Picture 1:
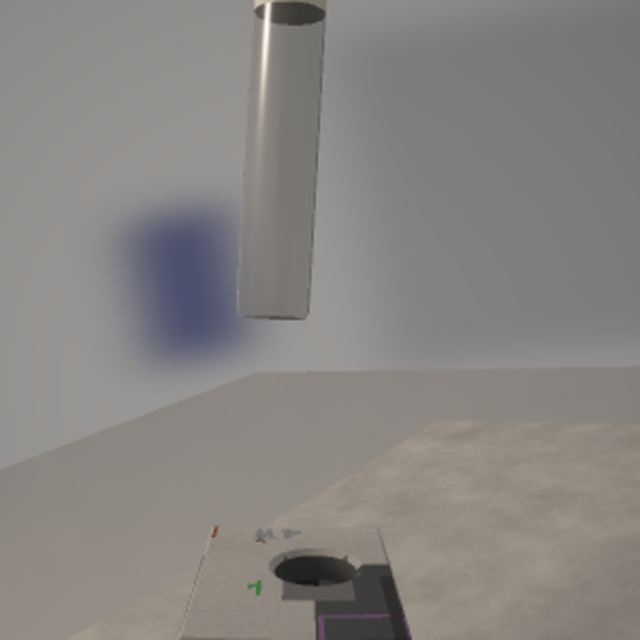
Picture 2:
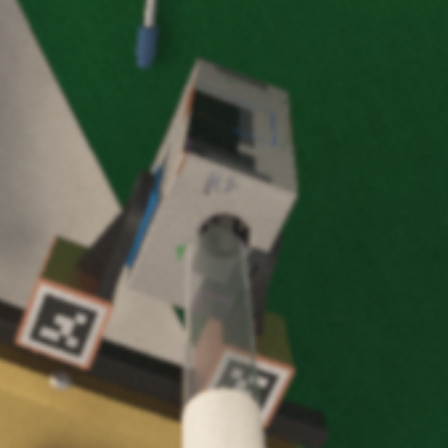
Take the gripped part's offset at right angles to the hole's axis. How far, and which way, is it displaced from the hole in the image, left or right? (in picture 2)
1.3 mm left

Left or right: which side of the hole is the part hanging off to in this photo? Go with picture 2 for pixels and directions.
left

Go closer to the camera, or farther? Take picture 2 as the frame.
Farther.

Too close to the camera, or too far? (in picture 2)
Too close.

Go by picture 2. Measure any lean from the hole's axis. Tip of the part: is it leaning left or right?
Left.

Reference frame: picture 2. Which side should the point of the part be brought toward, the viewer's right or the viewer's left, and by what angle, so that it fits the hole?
The viewer's right, 3.0°

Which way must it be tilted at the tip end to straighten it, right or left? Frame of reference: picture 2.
right
